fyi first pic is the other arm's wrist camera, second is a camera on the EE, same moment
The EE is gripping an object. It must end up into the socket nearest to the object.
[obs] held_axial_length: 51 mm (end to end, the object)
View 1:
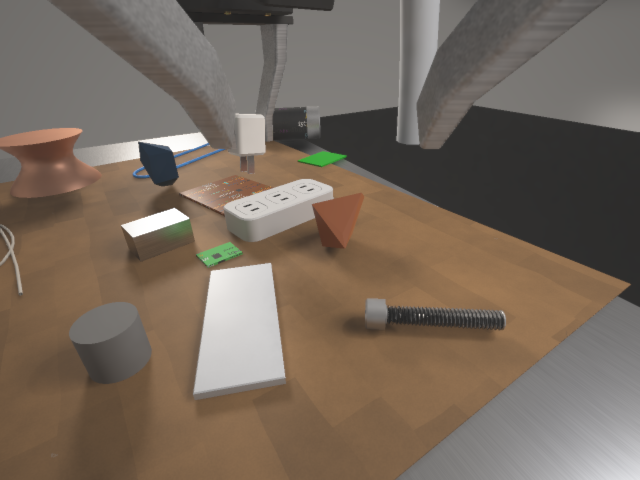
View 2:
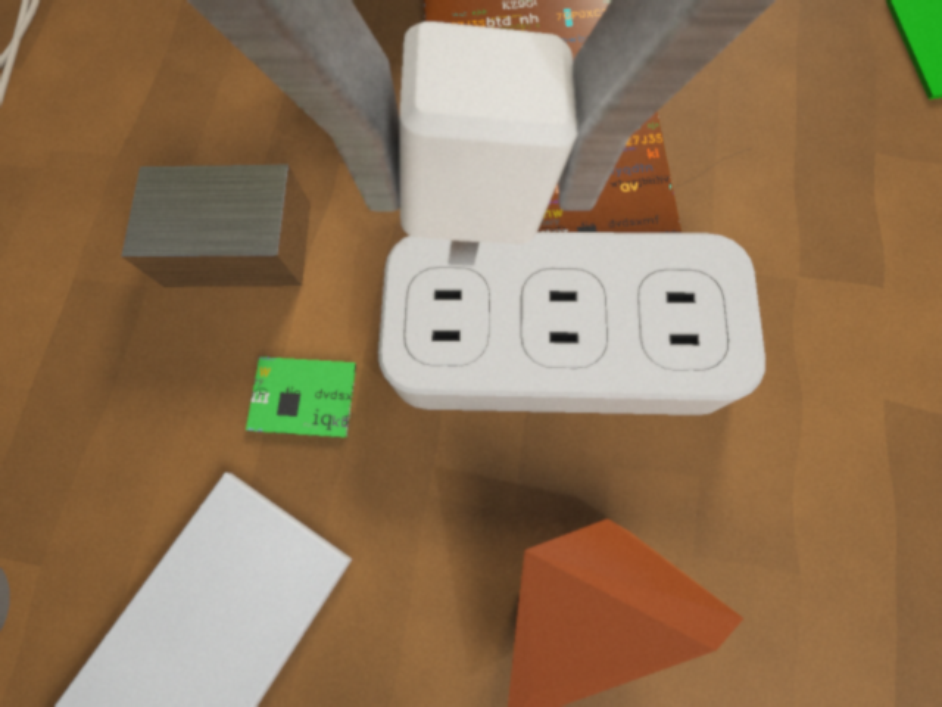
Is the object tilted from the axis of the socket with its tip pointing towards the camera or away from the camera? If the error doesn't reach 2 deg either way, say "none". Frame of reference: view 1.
Towards

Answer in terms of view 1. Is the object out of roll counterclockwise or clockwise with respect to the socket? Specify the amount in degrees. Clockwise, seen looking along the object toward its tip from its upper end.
1 deg counterclockwise

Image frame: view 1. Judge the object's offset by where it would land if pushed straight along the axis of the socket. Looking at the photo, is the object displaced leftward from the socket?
No

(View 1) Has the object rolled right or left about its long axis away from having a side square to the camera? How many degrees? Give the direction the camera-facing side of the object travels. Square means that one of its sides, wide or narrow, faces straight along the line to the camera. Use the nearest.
Can't tell exactly from this view: somewhere between 24 deg right and 54 deg right. I'd look again from closer, or from another side.

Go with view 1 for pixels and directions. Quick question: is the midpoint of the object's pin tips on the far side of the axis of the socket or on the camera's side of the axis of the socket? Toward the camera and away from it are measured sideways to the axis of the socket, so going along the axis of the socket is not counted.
Far side

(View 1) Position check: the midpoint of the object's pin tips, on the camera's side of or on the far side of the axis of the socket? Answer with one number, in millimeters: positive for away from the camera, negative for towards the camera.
10

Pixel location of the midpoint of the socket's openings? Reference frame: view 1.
(251, 207)

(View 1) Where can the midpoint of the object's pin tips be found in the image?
(247, 172)

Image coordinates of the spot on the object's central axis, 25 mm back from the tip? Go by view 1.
(246, 144)

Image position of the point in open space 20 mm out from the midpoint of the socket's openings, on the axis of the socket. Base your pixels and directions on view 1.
(248, 187)

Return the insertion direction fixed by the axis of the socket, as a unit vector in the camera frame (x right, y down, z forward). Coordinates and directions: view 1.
[0.04, 0.87, 0.49]

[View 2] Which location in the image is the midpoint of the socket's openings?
(447, 315)

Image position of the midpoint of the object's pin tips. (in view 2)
(461, 240)

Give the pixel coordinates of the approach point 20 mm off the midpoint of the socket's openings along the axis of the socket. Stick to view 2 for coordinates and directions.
(440, 287)

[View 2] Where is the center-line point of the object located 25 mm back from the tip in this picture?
(473, 174)

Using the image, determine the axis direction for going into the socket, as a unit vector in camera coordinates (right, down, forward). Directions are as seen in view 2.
[0.04, 0.29, 0.96]

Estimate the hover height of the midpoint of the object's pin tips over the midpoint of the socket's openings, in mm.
31

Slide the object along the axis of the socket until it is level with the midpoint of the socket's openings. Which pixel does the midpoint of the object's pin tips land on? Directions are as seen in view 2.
(466, 290)

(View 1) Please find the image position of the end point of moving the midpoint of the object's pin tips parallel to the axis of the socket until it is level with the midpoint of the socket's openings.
(251, 203)
